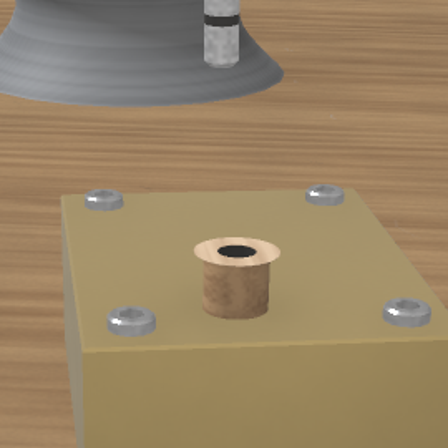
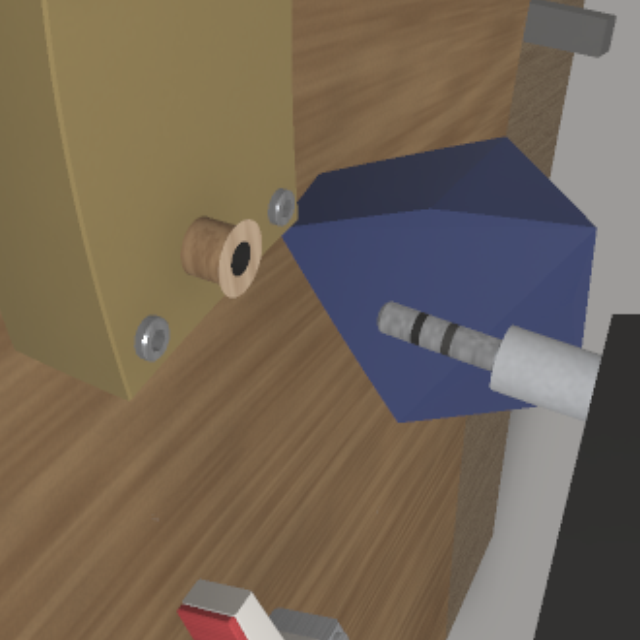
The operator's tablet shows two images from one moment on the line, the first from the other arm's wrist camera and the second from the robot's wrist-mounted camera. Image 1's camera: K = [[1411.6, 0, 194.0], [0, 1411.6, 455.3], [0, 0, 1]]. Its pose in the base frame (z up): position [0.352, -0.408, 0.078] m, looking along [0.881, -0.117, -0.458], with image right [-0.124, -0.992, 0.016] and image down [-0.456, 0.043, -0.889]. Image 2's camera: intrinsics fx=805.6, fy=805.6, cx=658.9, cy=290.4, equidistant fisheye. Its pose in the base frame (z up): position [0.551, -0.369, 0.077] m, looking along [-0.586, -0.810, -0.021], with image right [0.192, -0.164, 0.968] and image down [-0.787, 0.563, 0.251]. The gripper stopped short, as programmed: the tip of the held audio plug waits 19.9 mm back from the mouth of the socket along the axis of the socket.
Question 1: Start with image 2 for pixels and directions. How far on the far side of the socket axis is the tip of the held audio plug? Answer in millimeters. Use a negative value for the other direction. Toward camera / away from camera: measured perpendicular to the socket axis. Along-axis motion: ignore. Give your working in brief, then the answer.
Image 2: leading end at (381, 315), socket at (240, 258)
Image 1: leading end at (221, 64), socket at (237, 251)
Let g be the gap along the axis, d the offset away from image 2's camera, and s the offset downward in image 2
s ≈ 1.6 mm
In image 2 it looks 16.3 mm out along the axis: 0.86 g + 0.51 d = 16.3
In image 1 it looks -2.2 mm across the axis (right is positive): 0.84 d - 0.54 s = -2.2
Solving: g = 19.9 mm, d = -1.6 mm
Answer: -1.6
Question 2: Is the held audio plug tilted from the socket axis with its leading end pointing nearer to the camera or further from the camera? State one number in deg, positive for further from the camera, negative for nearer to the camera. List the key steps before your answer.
If it were straight, the held audio plug would be seen about 70° from end-on
It's seen about 71° from end-on
Its rear end leans 71 - 70 = 1° further from the camera, so its leading end points nearer to the camera
Answer: -1
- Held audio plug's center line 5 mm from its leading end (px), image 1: (221, 14)
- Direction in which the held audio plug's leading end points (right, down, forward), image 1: [0.00, 0.86, 0.51]
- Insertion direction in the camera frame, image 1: [-0.02, 0.89, 0.46]
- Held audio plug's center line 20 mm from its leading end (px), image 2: (556, 376)
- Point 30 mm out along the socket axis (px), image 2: (476, 326)
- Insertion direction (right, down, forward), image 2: [-0.97, -0.25, 0.02]
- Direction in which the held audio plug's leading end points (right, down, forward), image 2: [-0.95, -0.31, 0.01]
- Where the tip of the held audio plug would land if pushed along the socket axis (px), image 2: (230, 269)
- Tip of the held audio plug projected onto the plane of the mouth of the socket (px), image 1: (216, 252)
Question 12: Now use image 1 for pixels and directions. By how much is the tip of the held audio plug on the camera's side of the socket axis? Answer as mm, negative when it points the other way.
0.4
